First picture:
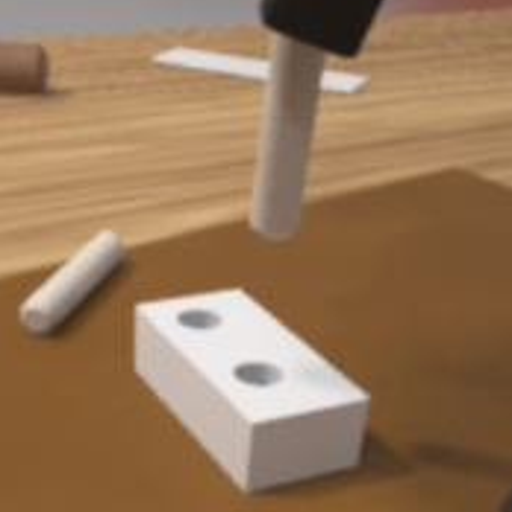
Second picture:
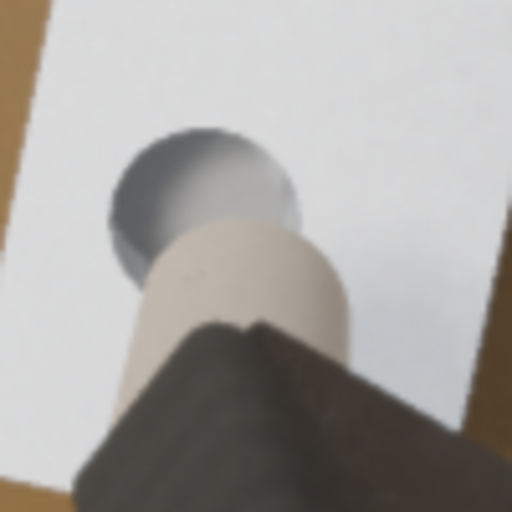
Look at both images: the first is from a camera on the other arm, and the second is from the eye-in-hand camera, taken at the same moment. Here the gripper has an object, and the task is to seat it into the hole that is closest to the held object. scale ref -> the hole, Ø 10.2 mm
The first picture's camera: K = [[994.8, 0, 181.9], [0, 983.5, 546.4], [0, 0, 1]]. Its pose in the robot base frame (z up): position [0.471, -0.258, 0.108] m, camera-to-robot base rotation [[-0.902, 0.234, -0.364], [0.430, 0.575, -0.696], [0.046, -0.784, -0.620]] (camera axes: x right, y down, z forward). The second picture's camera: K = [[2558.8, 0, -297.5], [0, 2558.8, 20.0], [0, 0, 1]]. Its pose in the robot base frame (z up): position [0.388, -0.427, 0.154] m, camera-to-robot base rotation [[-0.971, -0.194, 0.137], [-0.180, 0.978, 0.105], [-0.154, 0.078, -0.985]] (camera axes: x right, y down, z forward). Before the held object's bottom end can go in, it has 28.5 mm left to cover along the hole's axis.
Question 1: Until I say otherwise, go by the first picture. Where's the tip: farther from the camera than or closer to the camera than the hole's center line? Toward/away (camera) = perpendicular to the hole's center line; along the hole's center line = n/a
farther
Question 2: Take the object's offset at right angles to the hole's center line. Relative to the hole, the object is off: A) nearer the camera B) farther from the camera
B
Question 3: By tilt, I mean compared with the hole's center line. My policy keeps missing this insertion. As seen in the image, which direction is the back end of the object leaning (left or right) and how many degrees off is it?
Right, 2 degrees
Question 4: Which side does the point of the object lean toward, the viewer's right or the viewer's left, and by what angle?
The viewer's left, 2°
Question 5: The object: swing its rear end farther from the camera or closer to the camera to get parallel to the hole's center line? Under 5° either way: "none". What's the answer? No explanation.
farther
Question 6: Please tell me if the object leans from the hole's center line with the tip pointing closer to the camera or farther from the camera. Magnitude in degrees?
farther, 10°
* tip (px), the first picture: [273, 229]
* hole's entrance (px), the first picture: [258, 373]
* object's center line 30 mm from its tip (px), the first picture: [297, 57]
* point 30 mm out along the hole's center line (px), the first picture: [274, 223]
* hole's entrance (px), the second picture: [204, 222]
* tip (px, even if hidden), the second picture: [245, 306]
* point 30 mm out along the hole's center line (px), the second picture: [232, 333]
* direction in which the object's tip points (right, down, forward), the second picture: [0.24, -0.23, 0.94]
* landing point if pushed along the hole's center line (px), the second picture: [216, 206]
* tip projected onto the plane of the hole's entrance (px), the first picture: [258, 371]
